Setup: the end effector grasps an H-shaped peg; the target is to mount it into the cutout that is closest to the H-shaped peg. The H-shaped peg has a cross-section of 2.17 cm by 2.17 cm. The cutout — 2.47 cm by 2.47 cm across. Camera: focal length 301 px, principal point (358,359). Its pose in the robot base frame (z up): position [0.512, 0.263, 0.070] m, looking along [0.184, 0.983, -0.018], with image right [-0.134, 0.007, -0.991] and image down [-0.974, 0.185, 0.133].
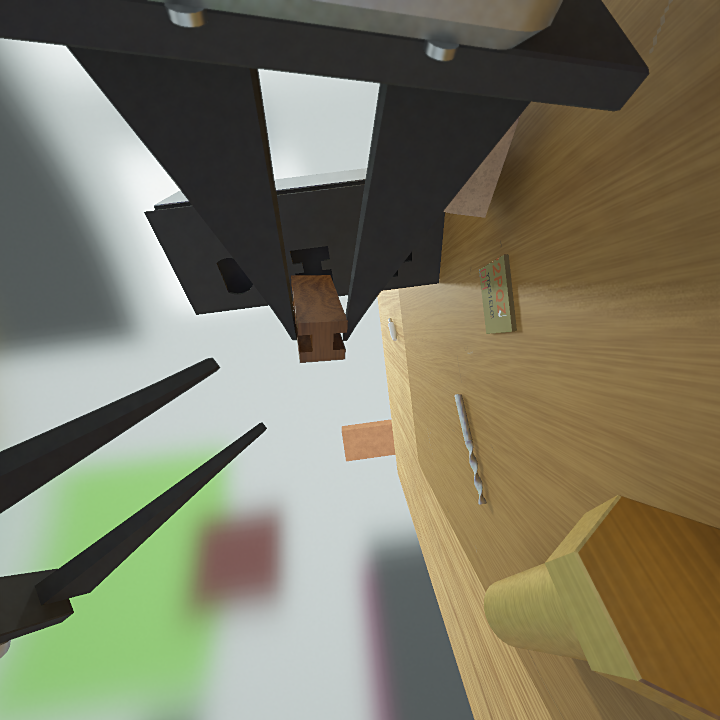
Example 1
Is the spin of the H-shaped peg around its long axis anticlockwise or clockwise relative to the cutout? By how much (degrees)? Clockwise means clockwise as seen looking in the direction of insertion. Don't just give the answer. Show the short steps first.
Across its leading end, its midline runs from (292,293) to (329,292)
Matched to the cutout, that would run from (292,296) to (329,289)
So it's rolled about 10° clockwise
Answer: 10 degrees clockwise
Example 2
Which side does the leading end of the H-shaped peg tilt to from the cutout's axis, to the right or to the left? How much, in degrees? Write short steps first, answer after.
Leading end at (311,293)
50 mm back along its center line: (323,342)
If it were straight, that would be at (309,344)
The difference has a component of 13.9 px to the right
At about 2.23 px/mm, that's 13.9 / 2.23 = 6.2 mm
Its back end leans asin(6.2 / 50) = 7° that way, so its leading end points to the left
Answer: 7 degrees left
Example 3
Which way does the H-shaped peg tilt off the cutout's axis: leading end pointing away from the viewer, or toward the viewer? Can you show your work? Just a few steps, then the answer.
If it were straight, the H-shaped peg would be seen about 27° from end-on
It's seen about 26° from end-on
Its back end leans 27 - 26 = 1° toward the viewer, so its leading end points away from the viewer
Answer: Away
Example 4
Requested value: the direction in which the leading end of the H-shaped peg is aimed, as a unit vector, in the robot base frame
[0.77, 0.63, 0.13]
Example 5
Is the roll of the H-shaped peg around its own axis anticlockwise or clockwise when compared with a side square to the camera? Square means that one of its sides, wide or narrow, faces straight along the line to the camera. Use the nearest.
Clockwise
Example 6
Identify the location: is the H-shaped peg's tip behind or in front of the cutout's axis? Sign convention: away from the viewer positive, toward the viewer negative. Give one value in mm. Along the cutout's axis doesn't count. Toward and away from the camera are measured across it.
1.1
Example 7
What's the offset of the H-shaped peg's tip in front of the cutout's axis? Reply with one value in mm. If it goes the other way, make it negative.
-1.1
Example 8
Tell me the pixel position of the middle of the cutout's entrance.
(312,266)
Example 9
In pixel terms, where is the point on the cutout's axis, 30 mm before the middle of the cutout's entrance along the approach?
(311,287)
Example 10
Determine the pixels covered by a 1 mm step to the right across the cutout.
1.5
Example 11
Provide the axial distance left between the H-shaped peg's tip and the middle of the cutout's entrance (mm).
35.8
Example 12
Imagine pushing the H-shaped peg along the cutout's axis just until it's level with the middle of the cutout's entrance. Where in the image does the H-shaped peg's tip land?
(312,268)
